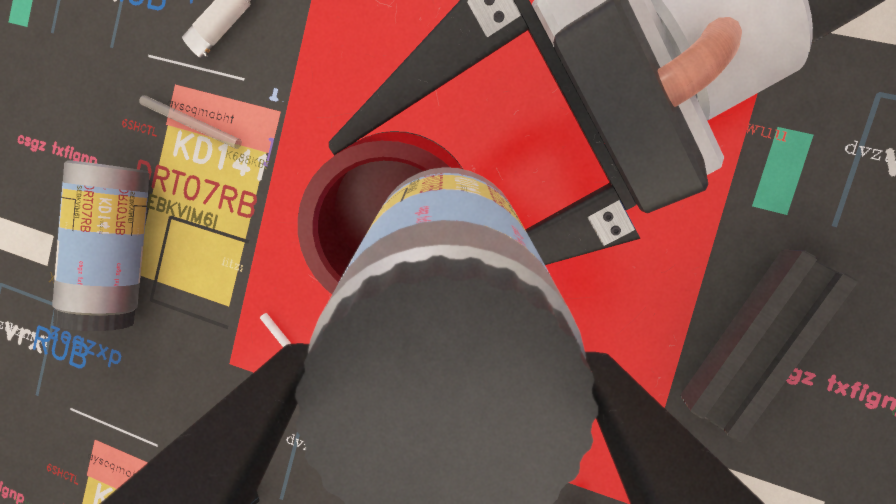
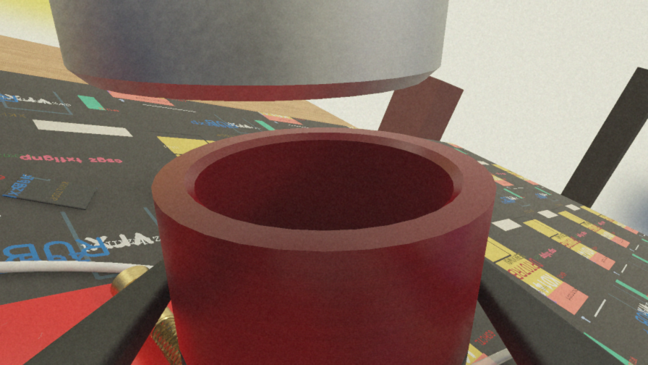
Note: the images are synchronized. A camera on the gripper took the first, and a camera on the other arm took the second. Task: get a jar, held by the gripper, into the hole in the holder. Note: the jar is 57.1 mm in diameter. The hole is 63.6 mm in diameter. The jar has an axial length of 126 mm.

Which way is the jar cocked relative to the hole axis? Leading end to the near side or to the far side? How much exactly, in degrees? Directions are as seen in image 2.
1.3° to the far side

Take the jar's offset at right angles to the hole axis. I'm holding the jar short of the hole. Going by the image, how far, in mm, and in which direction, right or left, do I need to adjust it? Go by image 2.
12 mm, right

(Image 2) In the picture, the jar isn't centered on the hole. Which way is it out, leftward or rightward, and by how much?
Leftward, 12 mm

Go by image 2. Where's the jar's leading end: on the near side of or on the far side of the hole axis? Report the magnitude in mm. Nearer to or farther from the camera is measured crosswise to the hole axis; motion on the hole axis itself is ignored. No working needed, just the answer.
25 mm to the near side

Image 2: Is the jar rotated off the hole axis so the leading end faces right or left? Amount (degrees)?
0.7° left
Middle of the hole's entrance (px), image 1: (387, 232)
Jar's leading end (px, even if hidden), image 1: (447, 238)
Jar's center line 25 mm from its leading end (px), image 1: (447, 256)
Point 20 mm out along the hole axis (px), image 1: (382, 245)
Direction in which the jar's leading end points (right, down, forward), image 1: [0.00, -0.28, 0.96]
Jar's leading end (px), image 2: (264, 69)
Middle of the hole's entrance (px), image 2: (323, 166)
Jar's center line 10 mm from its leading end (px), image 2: (262, 4)
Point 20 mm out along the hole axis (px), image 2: (323, 85)
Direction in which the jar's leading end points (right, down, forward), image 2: [-0.01, 0.92, 0.39]
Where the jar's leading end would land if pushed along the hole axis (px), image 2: (272, 210)
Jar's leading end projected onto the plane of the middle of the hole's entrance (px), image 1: (447, 221)

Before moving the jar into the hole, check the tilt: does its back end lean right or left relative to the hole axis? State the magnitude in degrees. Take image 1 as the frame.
0.4° right

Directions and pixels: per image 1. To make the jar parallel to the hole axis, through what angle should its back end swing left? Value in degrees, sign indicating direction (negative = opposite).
0.4

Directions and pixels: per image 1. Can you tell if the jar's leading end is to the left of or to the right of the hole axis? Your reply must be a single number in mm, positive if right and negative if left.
25

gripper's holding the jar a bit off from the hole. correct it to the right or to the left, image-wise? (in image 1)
to the left
